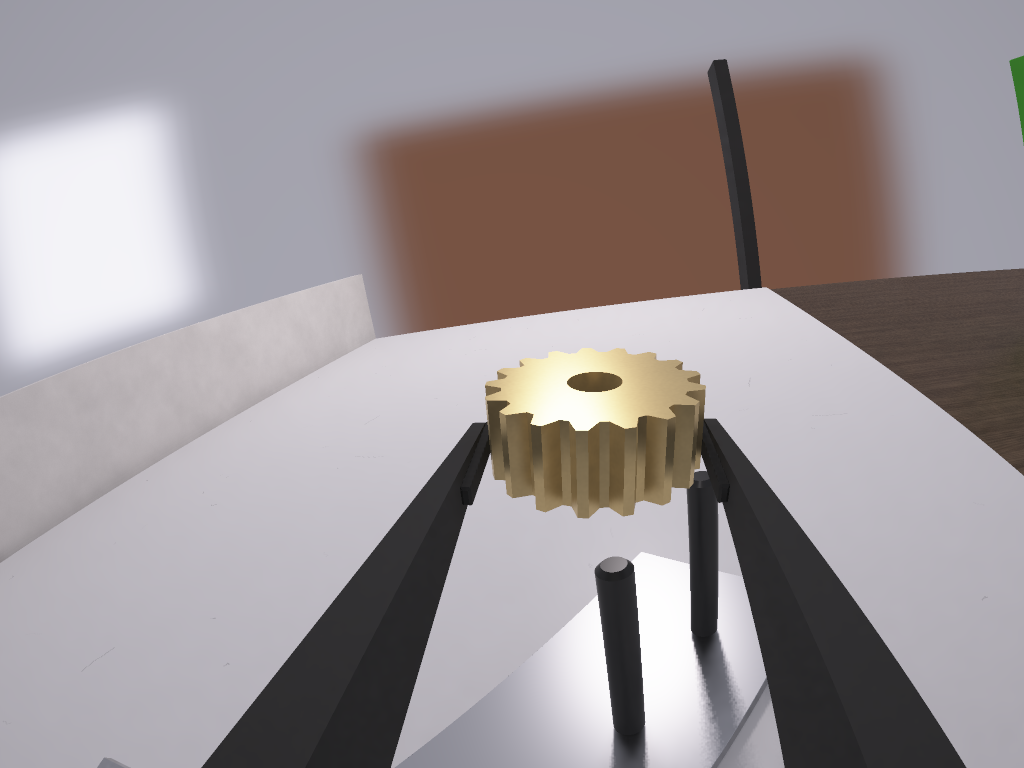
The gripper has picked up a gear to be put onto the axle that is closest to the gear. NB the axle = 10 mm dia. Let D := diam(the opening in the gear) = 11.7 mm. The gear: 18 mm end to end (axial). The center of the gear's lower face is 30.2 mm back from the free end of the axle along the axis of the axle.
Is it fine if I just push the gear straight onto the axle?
Not yet. Tilt the gear's rear end 6 deg to the left and 5 deg further from the camera, pivoting on its lower end. Shift the gear 1.2 mm to the right and 1.6 mm further from the camera. Then slide it straight on.
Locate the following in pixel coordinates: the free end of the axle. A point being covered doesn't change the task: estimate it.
(613, 564)
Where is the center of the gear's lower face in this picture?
(595, 458)
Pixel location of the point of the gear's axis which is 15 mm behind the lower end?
(595, 396)
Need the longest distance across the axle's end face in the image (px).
27 px
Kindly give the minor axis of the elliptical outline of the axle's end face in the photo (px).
16 px
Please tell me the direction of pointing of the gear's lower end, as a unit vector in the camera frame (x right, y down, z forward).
[0.07, 0.93, 0.36]
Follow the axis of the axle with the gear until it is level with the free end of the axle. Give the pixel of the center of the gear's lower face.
(609, 568)
